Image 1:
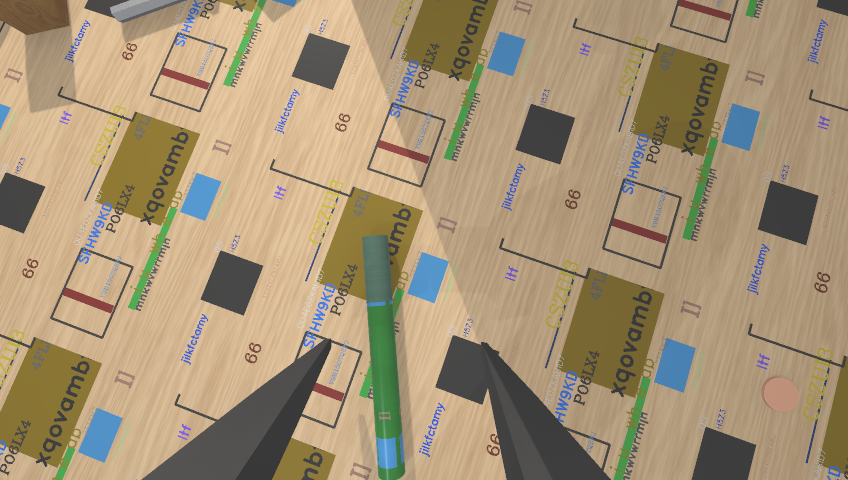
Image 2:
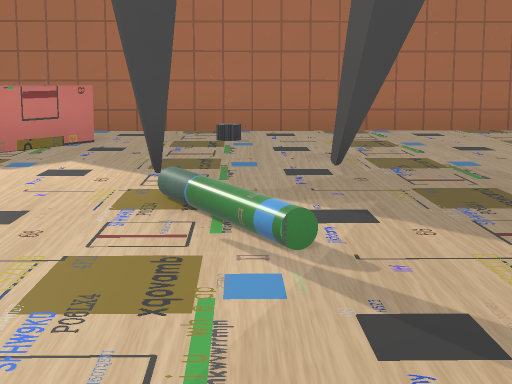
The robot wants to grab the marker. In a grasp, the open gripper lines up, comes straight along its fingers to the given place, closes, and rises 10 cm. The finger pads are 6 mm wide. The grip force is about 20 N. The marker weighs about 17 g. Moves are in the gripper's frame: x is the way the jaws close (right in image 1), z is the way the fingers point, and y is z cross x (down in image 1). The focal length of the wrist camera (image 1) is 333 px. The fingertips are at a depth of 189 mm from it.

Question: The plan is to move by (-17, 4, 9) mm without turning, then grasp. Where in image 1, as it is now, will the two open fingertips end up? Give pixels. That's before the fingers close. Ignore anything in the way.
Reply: (307, 340) and (449, 343)

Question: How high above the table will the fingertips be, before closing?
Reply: 12 mm

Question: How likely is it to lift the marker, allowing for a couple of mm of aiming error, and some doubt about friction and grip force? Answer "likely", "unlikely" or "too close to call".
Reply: too close to call

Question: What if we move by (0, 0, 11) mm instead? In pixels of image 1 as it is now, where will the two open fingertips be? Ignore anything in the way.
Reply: (336, 332) and (478, 335)
